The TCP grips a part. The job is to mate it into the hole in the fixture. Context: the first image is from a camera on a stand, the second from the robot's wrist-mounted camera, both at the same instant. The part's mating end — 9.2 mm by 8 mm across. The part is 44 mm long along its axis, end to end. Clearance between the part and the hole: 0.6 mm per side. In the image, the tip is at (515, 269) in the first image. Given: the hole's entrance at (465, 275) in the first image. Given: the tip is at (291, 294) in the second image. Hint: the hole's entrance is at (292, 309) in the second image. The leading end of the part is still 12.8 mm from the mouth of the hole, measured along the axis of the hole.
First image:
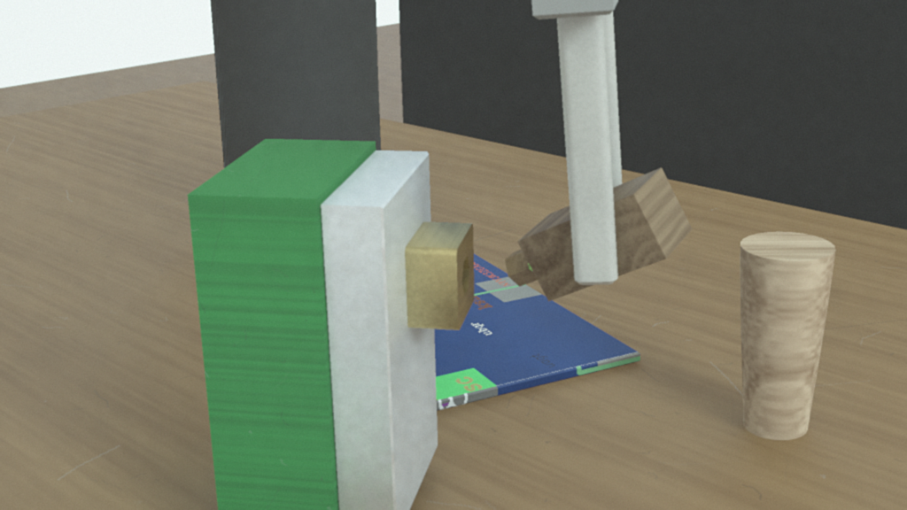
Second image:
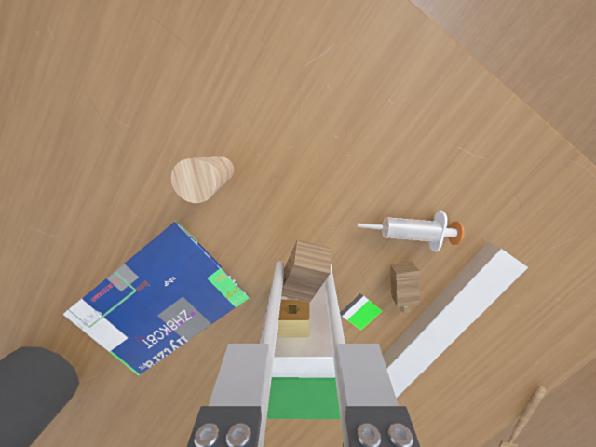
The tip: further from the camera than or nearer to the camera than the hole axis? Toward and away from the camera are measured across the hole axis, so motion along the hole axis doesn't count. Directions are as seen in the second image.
Nearer
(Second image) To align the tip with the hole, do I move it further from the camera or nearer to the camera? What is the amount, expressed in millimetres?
Further, 2 mm
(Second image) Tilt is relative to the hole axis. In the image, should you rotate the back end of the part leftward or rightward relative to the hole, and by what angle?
Leftward, 15.5°
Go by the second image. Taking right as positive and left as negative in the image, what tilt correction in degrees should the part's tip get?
15.5°
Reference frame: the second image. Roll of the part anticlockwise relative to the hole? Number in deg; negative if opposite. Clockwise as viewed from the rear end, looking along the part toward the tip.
0.3
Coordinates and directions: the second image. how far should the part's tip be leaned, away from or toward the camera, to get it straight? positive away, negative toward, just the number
-29.9°
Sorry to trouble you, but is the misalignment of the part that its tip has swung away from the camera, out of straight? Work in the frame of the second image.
Yes
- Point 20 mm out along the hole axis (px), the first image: (543, 279)
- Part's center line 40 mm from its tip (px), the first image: (648, 218)
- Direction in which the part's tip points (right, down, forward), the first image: [-0.75, 0.31, 0.58]
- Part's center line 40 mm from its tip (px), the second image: (310, 260)
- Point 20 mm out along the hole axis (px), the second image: (291, 282)
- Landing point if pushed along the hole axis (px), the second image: (291, 311)
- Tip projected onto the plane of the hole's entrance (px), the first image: (465, 267)
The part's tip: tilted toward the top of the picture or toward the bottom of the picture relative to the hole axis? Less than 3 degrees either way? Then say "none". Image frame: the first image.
Down
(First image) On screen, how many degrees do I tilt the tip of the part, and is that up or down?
19.6°, up
